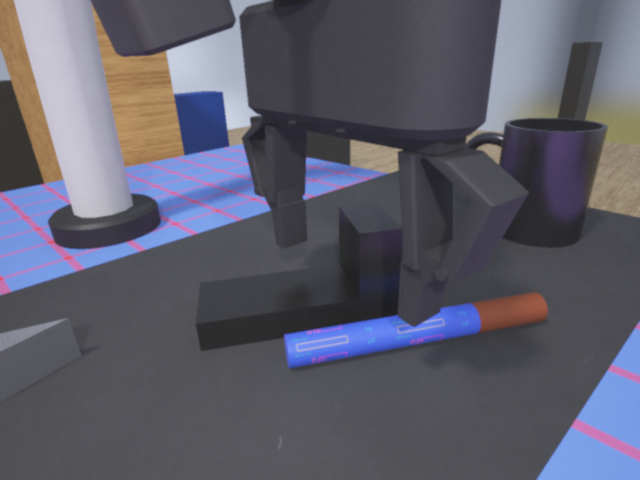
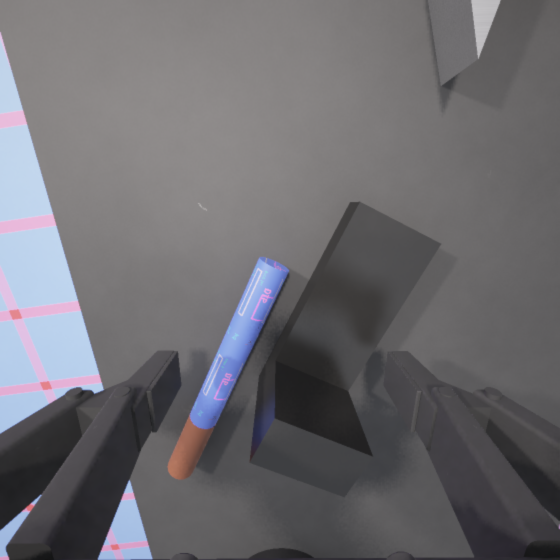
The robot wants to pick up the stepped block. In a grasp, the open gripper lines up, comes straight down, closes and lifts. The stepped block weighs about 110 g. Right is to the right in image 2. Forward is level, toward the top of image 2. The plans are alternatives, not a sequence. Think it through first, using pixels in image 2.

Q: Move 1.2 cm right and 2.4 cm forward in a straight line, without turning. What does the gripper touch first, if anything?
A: Path of the gripper's tip: (282, 368) to (313, 317)
Height above the table: 3.5 cm to 3.5 cm
Nothing is in the way.
Answer: Nothing

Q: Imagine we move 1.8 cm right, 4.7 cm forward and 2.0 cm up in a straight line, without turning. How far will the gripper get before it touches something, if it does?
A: Path of the gripper's tip: (282, 368) to (340, 275)
Height above the table: 3.5 cm to 5.6 cm
Nothing is in the way.
Answer: All the way

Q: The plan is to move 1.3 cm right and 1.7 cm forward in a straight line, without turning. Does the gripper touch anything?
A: Path of the gripper's tip: (282, 368) to (314, 331)
Height above the table: 3.5 cm to 3.5 cm
Nothing is in the way.
Answer: No
